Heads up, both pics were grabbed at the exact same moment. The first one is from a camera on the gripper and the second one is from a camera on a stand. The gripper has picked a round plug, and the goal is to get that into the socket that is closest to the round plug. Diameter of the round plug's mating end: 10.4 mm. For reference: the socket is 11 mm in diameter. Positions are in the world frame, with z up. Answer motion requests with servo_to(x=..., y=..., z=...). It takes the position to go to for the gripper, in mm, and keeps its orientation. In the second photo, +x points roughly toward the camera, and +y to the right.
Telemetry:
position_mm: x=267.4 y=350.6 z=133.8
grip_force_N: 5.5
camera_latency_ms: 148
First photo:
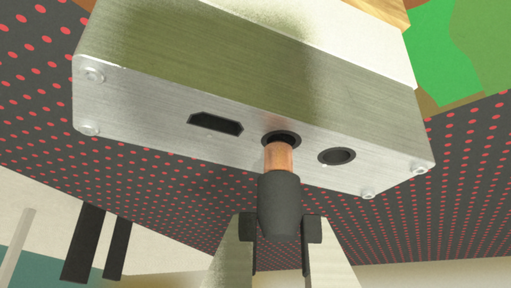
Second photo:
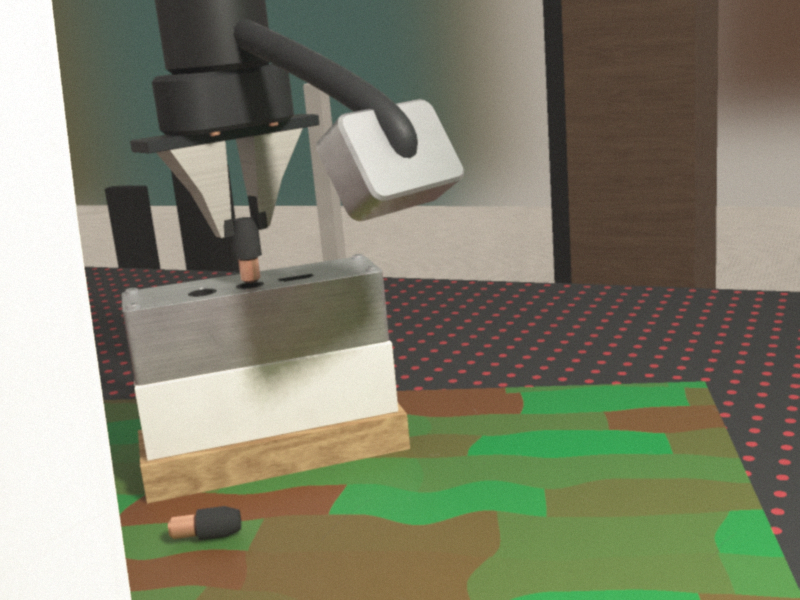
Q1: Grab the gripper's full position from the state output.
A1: x=267.4 y=350.6 z=133.8
